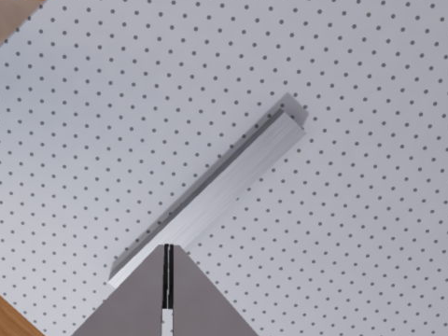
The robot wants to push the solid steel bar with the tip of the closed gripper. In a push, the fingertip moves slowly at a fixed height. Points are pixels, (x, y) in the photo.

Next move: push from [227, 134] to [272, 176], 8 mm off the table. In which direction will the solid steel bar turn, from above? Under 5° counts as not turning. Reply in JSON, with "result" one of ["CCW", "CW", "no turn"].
{"result": "CW"}
